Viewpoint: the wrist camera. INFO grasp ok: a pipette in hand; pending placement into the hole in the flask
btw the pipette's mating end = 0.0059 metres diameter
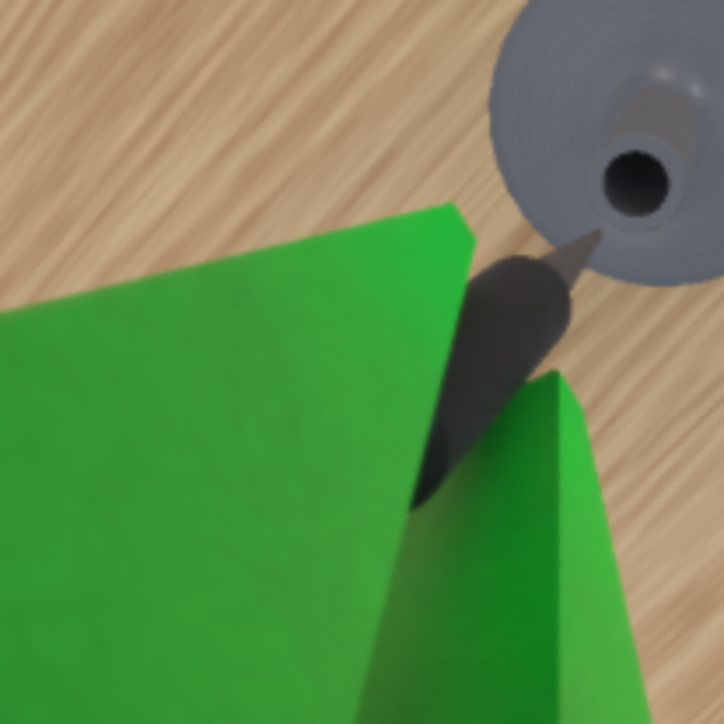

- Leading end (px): (598, 233)
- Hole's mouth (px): (635, 184)
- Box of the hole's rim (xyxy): [602, 151, 669, 216]
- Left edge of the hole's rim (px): (602, 184)
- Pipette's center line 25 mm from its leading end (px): (563, 266)
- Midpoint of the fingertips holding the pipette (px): (475, 324)
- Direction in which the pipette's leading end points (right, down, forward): [0.06, -0.20, 0.98]
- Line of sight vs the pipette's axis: 11.3 degrees

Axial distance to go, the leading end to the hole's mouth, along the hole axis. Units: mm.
Hard to tell from nearly end-on: roughly 8 to 29 mm. A look from the side would settle it.
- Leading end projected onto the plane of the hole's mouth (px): (616, 192)
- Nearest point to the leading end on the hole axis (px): (620, 223)

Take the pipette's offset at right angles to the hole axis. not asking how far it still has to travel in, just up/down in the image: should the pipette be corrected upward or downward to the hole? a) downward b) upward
b

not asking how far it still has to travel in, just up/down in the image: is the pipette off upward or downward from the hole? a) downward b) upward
a

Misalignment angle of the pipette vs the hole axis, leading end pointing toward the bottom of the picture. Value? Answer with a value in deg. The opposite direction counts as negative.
5.4

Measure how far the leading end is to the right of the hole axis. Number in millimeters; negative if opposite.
-2.6

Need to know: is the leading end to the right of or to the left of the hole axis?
Left
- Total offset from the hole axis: 2.8 mm
